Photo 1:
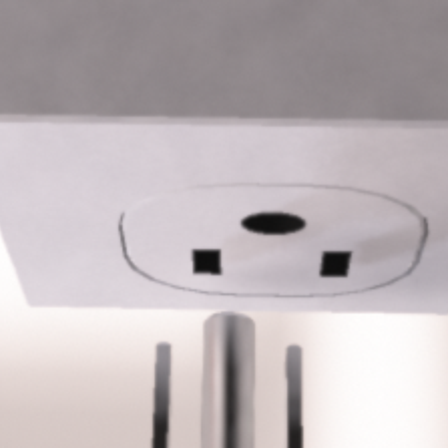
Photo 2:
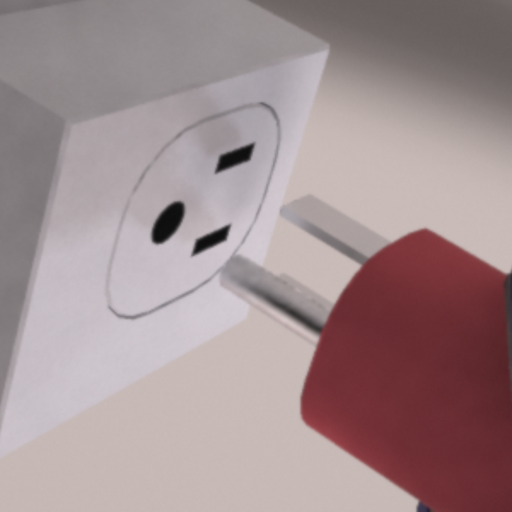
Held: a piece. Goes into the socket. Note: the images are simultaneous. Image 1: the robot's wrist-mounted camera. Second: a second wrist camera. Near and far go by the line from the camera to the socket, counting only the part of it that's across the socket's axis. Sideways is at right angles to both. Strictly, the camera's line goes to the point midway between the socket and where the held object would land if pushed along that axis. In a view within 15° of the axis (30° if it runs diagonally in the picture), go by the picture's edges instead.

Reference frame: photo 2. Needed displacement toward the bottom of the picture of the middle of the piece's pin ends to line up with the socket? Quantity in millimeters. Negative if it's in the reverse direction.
-0.9
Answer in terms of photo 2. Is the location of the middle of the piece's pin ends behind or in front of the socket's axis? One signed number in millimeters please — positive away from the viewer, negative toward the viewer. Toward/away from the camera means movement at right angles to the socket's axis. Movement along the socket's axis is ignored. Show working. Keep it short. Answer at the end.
Photo 2: leading end at (257,255), socket at (198,209)
Photo 1: leading end at (229,336), socket at (272,245)
Let g be the gap along the axis, d the offset away from photo 2's camera, and s the offset downward in photo 2
s ≈ 0.9 mm
In photo 2 it looks 9.5 mm out along the axis: 0.89 g + 0.46 d = 9.5
In photo 1 it looks -4.1 mm across the axis (right is positive): -0.57 d - 0.82 s = -4.1
Solving: g = 7.6 mm, d = 5.9 mm
Answer: +5.9
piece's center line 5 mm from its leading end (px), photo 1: (228,388)
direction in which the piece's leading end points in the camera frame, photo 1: [0.03, -0.86, 0.50]
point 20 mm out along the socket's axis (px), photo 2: (322,286)
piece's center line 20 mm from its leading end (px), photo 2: (381,332)
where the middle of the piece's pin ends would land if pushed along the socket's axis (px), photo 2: (212,227)
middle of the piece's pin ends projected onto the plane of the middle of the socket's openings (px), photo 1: (230,259)
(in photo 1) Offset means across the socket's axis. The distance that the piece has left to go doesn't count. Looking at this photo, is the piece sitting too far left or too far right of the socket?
It's sitting too far left.
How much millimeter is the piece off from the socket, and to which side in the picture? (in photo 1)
4.1 mm to the left
